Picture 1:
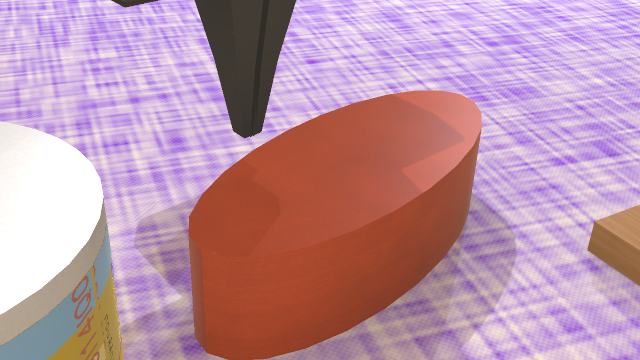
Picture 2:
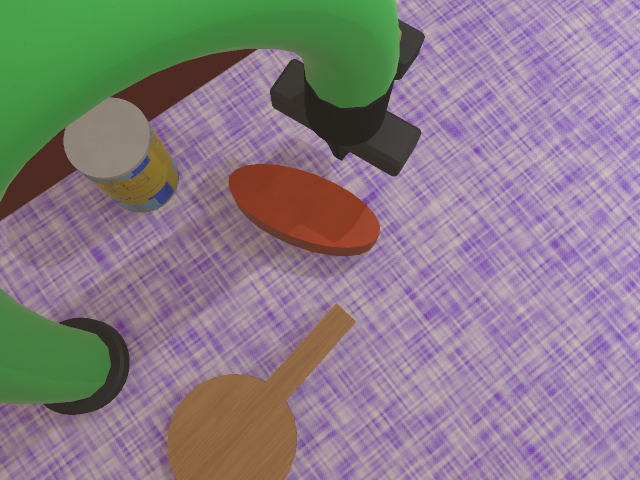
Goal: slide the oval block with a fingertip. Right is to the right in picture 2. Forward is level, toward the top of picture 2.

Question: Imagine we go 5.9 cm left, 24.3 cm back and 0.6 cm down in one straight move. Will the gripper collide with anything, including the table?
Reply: Yes.
